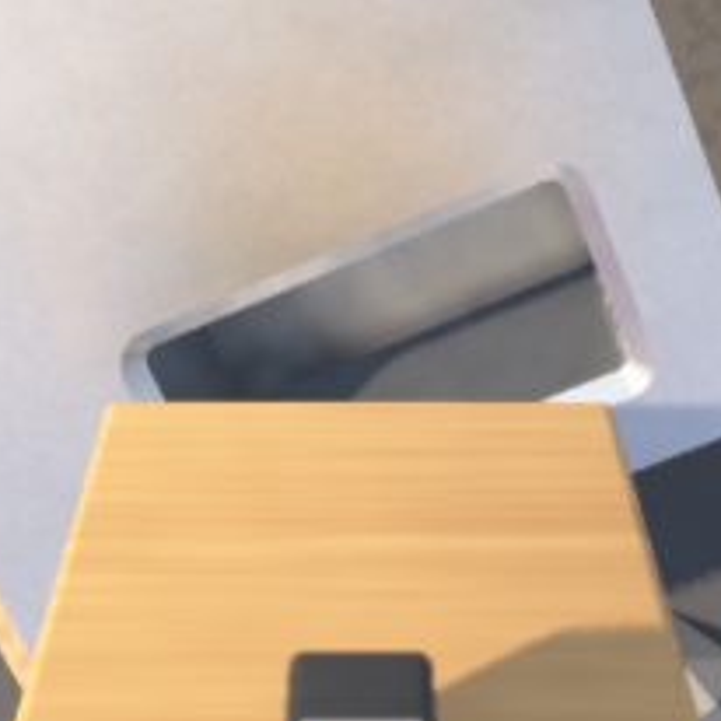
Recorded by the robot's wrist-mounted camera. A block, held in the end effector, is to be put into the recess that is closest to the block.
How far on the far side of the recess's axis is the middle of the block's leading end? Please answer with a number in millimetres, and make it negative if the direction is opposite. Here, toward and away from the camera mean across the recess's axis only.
3

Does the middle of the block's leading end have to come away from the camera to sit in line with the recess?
No

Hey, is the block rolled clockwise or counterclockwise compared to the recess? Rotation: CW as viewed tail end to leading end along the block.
Clockwise

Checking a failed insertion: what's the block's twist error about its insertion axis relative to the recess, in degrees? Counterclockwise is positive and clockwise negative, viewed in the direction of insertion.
-23.2°

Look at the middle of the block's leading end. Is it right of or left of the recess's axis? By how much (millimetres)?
2 mm left

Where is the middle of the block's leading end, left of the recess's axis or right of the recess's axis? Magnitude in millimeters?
2 mm left
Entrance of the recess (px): [387, 365]
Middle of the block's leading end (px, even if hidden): [359, 506]
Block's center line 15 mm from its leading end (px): [359, 585]
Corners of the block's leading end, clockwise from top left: [113, 406], [606, 406], [596, 601], [123, 601]
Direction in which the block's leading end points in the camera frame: [0.00, -0.47, 0.88]
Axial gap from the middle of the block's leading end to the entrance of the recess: 26 mm
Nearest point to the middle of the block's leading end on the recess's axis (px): [390, 473]
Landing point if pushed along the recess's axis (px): [360, 394]
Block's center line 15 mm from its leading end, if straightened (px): [359, 585]
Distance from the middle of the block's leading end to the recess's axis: 4 mm
